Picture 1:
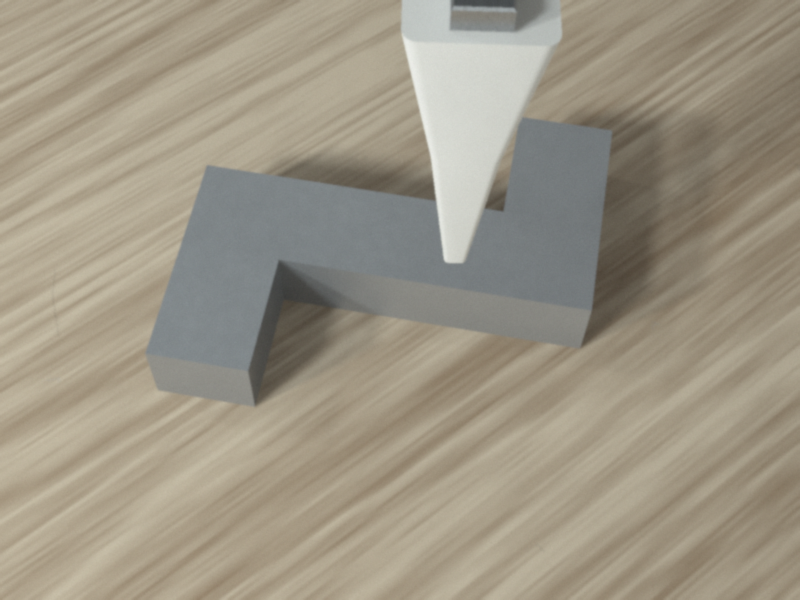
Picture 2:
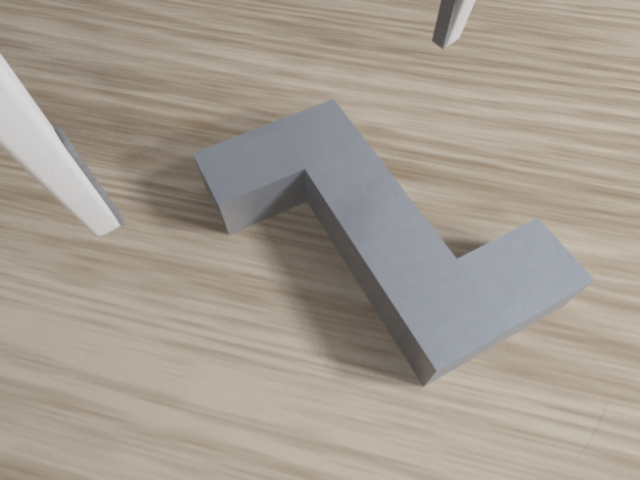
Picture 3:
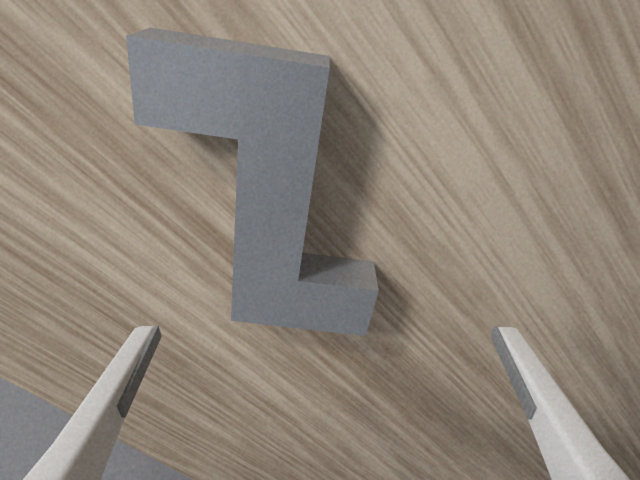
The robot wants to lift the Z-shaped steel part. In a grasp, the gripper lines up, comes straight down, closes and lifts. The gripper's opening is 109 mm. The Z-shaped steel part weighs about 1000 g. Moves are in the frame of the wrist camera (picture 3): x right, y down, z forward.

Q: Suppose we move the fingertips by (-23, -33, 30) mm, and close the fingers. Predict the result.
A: The fingers miss it, and close on air.

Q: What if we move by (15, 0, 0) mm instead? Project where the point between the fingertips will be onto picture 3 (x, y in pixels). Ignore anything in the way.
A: (371, 332)
